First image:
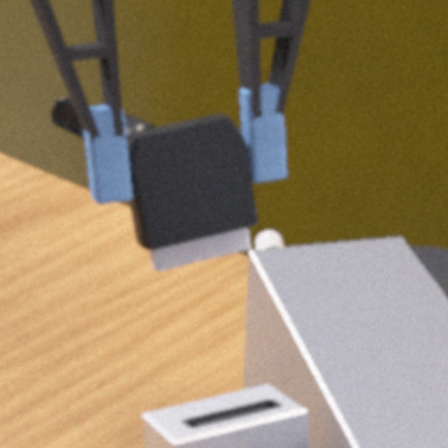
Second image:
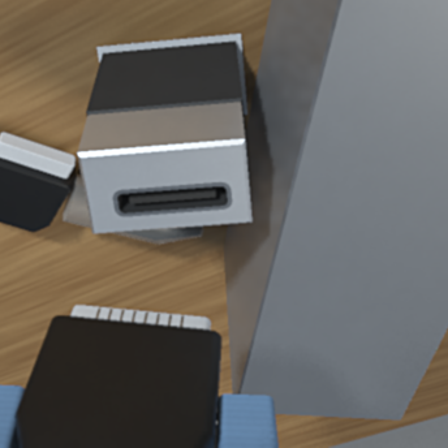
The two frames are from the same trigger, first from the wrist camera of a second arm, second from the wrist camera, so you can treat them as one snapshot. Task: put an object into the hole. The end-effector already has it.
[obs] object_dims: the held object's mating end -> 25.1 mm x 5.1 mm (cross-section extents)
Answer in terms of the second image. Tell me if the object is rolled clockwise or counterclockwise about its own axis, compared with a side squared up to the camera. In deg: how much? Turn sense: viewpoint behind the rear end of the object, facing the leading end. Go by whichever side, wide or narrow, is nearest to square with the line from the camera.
counterclockwise, 10°
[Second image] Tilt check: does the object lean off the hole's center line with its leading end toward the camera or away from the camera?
away
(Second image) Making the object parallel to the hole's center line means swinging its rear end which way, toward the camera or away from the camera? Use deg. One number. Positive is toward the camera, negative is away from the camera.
-2
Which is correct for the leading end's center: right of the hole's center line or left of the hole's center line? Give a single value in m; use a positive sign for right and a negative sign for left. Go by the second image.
-0.004
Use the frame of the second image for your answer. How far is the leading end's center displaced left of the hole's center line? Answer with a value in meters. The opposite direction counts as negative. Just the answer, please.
0.004
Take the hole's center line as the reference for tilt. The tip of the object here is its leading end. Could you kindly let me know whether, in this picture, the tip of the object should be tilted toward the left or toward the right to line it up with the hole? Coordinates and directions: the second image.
The tip should be tilted toward the left.
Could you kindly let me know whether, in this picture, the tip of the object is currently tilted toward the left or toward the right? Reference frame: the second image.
The tip is tilted toward the right.
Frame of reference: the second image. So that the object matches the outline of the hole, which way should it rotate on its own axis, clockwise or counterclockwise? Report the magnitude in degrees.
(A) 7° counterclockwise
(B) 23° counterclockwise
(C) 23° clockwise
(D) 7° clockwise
A
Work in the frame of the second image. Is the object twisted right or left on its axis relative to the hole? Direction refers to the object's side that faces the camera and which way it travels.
right
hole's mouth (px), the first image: [232, 413]
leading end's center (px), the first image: [201, 258]
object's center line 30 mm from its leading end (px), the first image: [181, 140]
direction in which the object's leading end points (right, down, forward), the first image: [0.18, 0.92, 0.36]
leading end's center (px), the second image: [141, 321]
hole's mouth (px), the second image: [172, 199]
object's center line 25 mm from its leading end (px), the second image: [116, 433]
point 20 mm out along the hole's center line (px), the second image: [169, 254]
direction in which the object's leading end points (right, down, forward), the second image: [0.12, -0.36, 0.92]
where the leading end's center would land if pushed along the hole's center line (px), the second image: [153, 190]
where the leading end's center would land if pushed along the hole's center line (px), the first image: [214, 413]
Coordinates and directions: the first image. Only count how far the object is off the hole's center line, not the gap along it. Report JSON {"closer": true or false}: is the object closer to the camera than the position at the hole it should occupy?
{"closer": false}
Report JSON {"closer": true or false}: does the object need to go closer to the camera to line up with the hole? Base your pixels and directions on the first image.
{"closer": true}
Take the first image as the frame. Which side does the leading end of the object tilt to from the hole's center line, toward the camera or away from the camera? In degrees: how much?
toward, 1°
